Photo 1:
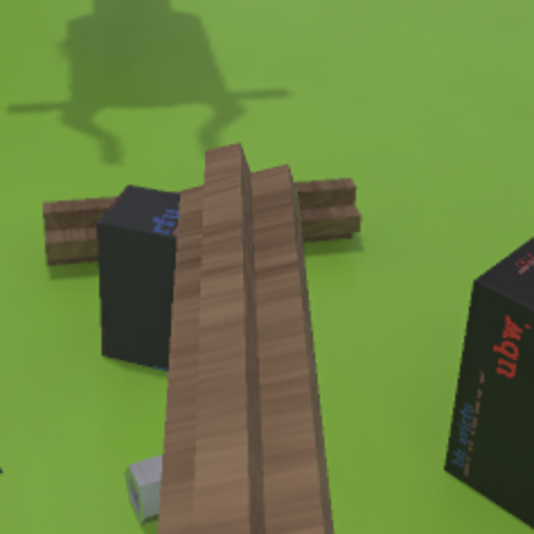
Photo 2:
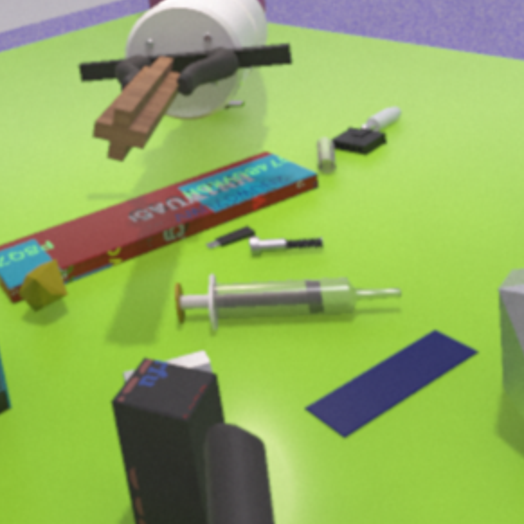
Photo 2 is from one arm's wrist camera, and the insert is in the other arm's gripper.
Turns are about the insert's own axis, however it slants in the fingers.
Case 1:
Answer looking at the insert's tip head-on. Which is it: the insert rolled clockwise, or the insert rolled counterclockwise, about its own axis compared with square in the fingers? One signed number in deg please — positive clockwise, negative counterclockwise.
18
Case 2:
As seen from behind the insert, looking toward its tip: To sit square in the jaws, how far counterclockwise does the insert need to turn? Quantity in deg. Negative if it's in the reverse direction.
-18
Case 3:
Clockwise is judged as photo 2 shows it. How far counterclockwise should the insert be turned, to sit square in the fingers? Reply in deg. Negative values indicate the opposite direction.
18
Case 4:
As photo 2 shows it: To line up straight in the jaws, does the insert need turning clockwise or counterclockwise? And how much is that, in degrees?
counterclockwise, 18°
